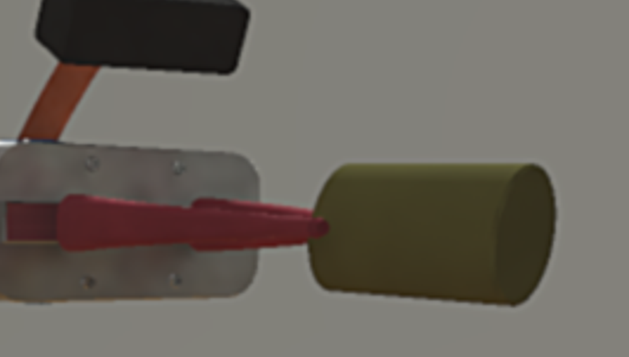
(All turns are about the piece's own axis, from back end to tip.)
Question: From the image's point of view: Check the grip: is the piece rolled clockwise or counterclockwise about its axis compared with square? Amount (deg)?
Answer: 13° clockwise
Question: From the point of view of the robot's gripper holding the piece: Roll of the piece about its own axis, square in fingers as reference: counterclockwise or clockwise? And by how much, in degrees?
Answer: 13° counterclockwise
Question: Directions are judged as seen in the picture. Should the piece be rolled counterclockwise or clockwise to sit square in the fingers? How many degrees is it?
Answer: 13° counterclockwise
